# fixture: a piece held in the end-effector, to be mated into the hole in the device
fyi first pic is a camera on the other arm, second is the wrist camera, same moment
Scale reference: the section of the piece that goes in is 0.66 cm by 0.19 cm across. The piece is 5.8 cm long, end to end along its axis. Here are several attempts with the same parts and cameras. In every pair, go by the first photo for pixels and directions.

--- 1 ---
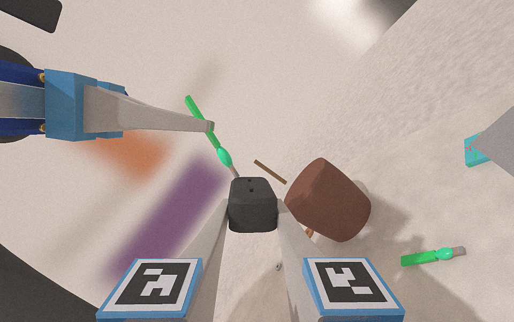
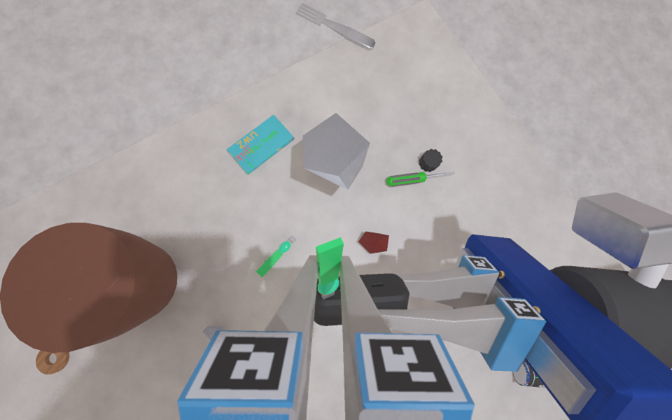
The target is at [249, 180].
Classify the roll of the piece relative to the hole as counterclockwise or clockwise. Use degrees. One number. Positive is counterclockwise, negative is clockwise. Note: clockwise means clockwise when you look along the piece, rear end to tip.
18
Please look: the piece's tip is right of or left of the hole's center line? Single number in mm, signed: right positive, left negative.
-7.9
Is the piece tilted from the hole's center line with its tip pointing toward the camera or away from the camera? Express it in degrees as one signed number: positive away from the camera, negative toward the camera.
-3
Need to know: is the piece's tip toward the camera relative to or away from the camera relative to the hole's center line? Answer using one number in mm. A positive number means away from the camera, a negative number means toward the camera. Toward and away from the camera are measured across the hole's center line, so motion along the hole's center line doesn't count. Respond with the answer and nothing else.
4.7
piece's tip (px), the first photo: [237, 177]
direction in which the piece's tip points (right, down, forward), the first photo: [0.53, 0.84, 0.13]
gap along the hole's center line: 1.3 mm

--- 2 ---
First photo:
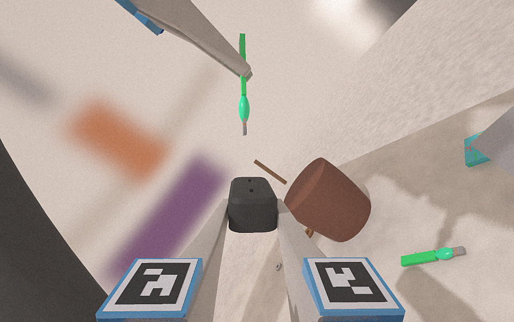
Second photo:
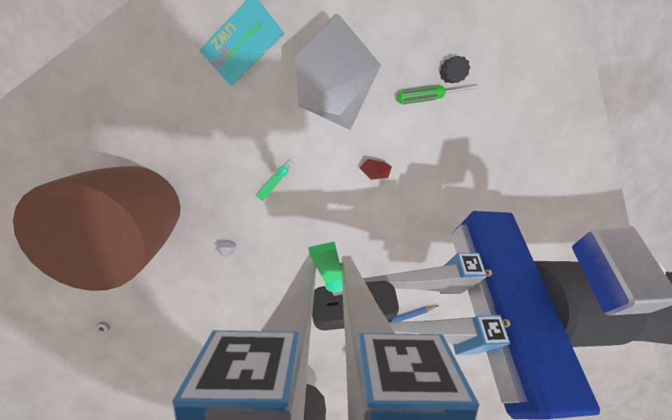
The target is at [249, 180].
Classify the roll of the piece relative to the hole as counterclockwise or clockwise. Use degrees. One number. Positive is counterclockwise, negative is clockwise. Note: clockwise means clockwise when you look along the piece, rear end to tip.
4
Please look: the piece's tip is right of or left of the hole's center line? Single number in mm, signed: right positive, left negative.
-3.1
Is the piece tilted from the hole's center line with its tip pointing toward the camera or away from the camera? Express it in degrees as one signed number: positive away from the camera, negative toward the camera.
-9
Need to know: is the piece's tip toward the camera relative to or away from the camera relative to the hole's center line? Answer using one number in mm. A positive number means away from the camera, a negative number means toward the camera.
-2.9
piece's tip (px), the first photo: [244, 134]
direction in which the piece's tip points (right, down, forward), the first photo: [0.03, 1.00, 0.00]
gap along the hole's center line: 28.7 mm

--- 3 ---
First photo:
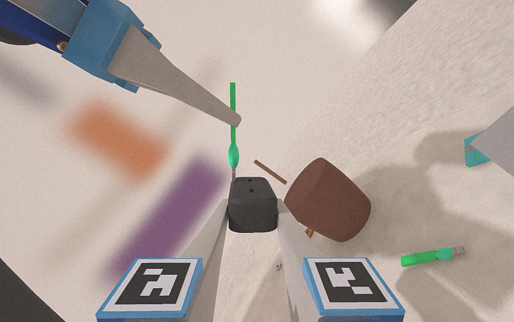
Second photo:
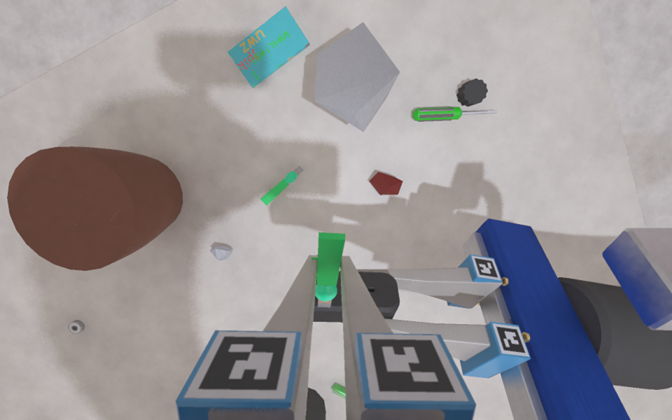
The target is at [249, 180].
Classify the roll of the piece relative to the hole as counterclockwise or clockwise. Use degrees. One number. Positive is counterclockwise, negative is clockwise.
0
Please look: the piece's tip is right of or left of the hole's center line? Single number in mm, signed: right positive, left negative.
-10.1
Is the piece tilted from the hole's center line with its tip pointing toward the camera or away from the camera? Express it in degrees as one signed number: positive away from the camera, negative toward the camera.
0
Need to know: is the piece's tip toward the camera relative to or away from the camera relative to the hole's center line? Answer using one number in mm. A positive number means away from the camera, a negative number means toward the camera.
-0.2
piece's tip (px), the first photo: [233, 180]
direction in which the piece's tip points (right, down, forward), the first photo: [-0.01, 0.99, 0.16]
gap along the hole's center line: 0.2 mm

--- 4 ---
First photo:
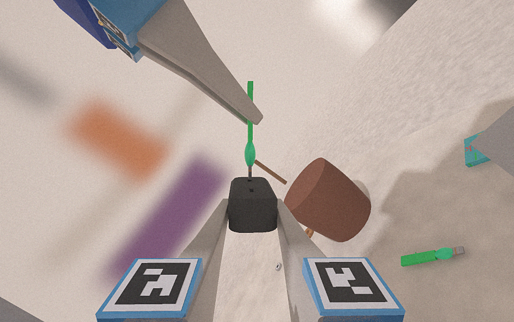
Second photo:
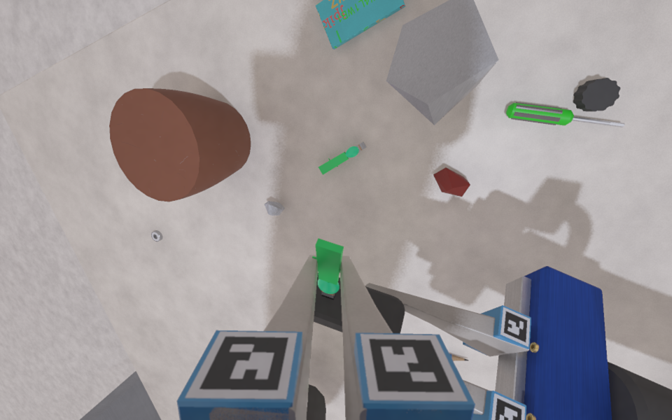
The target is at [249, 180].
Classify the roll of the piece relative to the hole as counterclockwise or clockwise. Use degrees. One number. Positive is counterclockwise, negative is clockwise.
0
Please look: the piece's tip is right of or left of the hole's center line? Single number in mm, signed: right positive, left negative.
0.1
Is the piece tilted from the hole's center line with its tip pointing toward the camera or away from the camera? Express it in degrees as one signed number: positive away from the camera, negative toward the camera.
0
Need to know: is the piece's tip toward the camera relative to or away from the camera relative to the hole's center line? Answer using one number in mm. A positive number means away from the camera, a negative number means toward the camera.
0.0
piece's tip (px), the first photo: [249, 178]
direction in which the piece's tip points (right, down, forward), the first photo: [-0.01, 0.99, 0.16]
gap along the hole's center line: 1.1 mm
